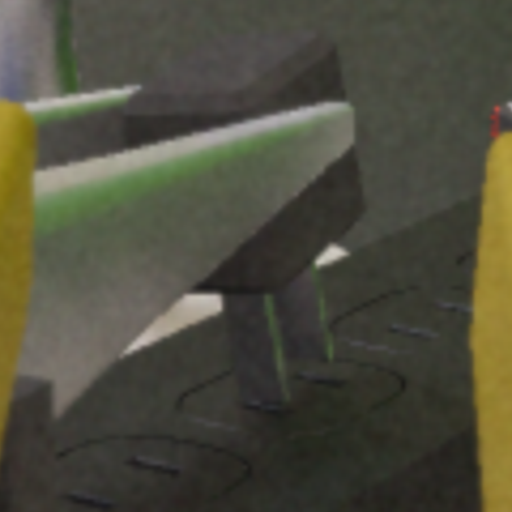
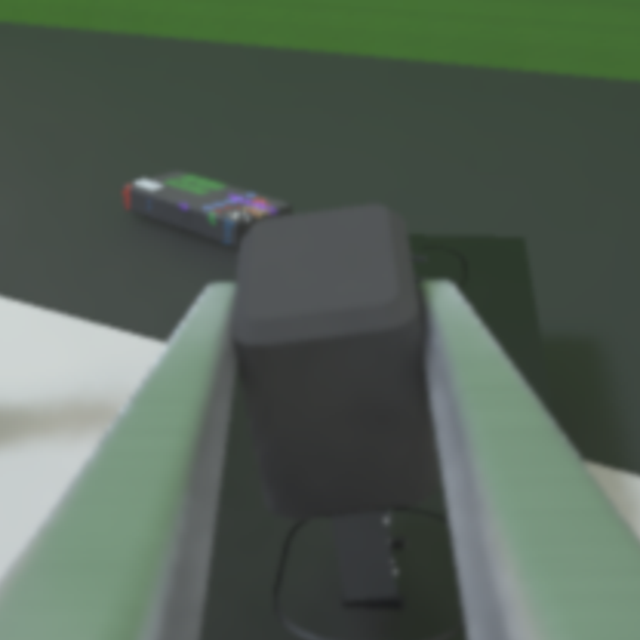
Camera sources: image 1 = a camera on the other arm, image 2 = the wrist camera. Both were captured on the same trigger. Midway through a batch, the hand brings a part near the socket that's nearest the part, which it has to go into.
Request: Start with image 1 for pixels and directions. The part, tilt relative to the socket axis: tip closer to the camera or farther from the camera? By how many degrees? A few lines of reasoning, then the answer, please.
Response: If it were straight, the part would be seen about 71° from end-on
It's seen about 68° from end-on
Its rear end leans 71 - 68 = 3° closer to the camera, so its tip points farther from the camera
Answer: farther, 3 deg
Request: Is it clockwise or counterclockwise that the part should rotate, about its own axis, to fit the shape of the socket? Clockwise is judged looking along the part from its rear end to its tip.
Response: clockwise
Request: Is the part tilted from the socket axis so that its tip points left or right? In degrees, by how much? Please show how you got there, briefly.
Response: Tip at (288, 381)
30 mm back along its center line: (246, 160)
If it were straight, that would be at (288, 152)
The difference has a component of 42.6 px left
At about 7.93 px/mm, that's 42.6 / 7.93 = 5.4 mm
Its rear end leans asin(5.4 / 30) = 10° that way, so its tip points right
Answer: right, 10 deg
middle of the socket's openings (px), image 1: (292, 393)
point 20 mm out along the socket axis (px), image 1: (293, 241)
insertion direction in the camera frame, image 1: [-0.01, 0.99, 0.12]
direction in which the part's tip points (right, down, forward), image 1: [0.17, 0.97, 0.19]
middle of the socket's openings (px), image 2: (375, 570)
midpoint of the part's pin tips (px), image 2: (369, 559)
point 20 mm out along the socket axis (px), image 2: (375, 426)
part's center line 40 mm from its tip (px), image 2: (324, 281)
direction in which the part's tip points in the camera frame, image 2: [0.14, 0.90, 0.42]
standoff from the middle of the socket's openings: 1.5 mm
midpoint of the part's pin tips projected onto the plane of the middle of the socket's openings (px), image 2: (369, 569)
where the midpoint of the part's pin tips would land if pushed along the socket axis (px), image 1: (288, 392)
